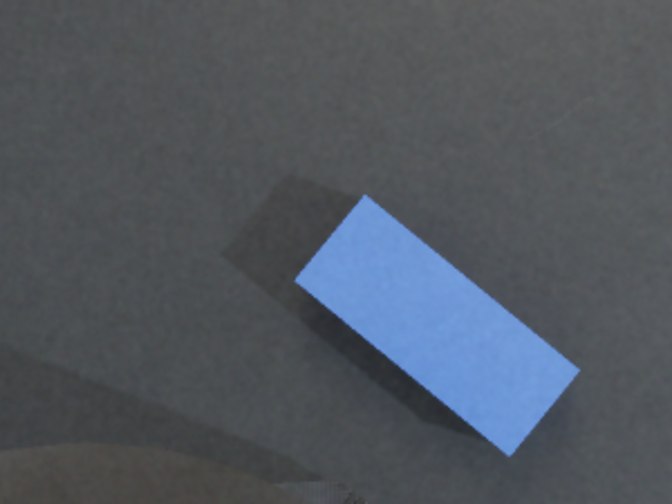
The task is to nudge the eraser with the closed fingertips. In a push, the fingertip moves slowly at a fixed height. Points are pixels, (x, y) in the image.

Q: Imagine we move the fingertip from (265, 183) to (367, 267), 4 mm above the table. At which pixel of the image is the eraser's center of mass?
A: (438, 325)

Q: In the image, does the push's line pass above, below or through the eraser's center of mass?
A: Through it

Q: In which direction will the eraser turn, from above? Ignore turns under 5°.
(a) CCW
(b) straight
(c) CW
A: b
